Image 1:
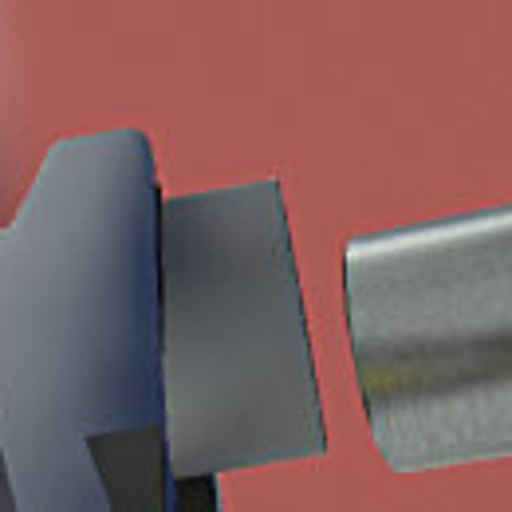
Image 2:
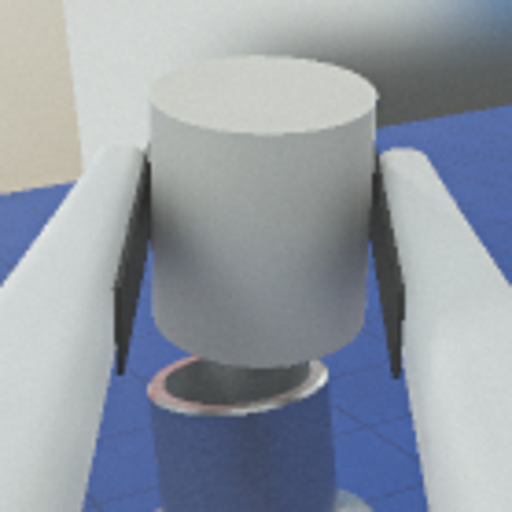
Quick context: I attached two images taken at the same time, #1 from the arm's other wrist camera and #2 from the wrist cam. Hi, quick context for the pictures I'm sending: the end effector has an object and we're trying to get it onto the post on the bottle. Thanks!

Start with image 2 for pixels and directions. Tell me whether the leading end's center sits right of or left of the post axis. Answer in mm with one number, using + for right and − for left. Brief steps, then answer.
Leading end at (259, 312), post at (237, 376)
Gap along the axis ≈ 6.9 mm
Pushed straight on, it lands at (264, 360)
Its miss has a component of 28.1 px right
Scale that way ≈ 7.53 px/mm
Offset = 28.1 / 7.53 = 3.7 mm
Answer: +3.7

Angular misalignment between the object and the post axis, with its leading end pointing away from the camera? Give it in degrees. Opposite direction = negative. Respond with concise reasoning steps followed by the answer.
If it were straight, the object would be seen about 72° from end-on
It's seen about 60° from end-on
Its tail end leans 72 - 60 = 12° closer to the camera, so its leading end points farther from the camera
Answer: +12

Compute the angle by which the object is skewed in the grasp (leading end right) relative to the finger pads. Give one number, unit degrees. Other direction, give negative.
0

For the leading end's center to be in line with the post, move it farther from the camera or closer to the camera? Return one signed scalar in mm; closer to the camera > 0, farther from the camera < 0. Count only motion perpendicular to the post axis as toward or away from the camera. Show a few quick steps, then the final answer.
Image 2: leading end at (259, 312), post at (237, 376)
Image 1: leading end at (302, 315), post at (374, 354)
Let g be the gap along the axis, d the offset away from image 2's camera, and s the offset to the right in image 2
s ≈ 3.7 mm
In image 2 it looks 8.1 mm out along the axis: 0.94 g + 0.35 d = 8.1
In image 1 it looks 6.3 mm out along the axis: 0.98 g - 0.16 d + 0.07 s = 6.3
Solving: g = 6.9 mm, d = 4.6 mm
Answer: +4.6
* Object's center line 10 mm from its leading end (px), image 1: (205, 332)
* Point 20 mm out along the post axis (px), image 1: (182, 390)
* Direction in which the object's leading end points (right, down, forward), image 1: [0.98, -0.18, -0.06]
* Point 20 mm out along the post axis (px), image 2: (222, 228)
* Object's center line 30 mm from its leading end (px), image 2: (263, 101)
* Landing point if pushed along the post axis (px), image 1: (369, 302)
